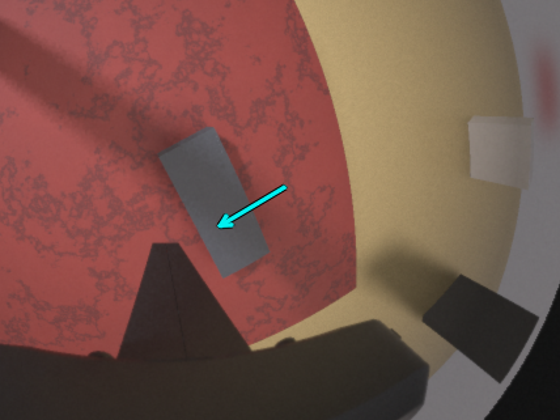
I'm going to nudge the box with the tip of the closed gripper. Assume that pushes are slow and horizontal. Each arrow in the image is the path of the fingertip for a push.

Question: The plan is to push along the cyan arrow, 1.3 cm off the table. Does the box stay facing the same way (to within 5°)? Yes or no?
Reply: No
